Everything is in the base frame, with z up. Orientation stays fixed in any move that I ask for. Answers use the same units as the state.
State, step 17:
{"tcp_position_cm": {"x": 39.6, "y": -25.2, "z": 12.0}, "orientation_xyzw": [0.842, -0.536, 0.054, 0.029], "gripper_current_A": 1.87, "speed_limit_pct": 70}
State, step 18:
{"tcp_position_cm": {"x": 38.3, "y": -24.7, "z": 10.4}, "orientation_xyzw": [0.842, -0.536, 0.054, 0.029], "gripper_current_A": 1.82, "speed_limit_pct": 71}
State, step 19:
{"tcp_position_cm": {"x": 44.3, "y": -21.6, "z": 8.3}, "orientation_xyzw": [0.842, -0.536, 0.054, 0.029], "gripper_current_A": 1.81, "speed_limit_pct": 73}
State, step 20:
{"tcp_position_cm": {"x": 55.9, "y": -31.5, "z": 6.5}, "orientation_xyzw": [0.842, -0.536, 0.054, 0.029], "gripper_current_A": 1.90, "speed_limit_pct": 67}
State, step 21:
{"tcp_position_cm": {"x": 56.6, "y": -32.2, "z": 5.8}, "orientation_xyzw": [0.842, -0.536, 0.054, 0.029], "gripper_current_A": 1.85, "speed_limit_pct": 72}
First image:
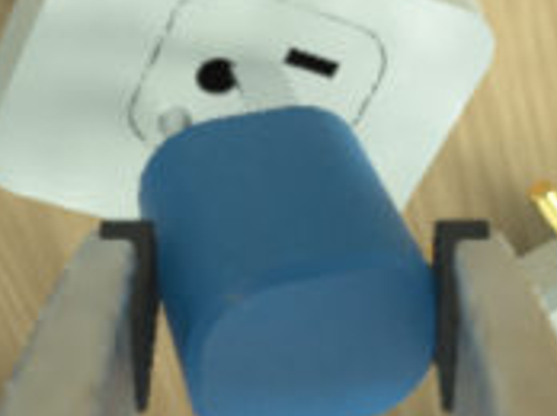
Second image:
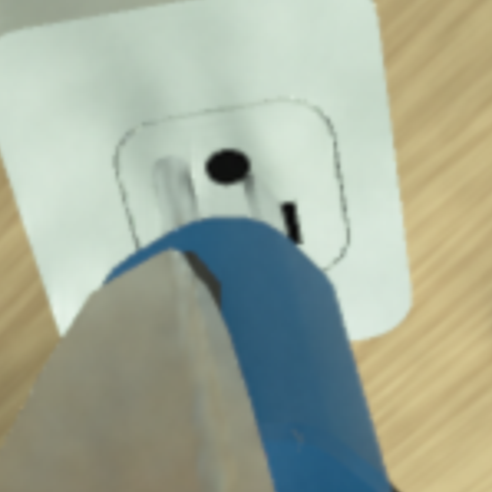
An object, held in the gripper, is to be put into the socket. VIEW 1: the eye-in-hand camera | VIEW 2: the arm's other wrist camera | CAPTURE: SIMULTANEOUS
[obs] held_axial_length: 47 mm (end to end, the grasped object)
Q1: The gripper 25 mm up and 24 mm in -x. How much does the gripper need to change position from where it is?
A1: {"x": -2.4, "y": 0.0, "z": 2.5}
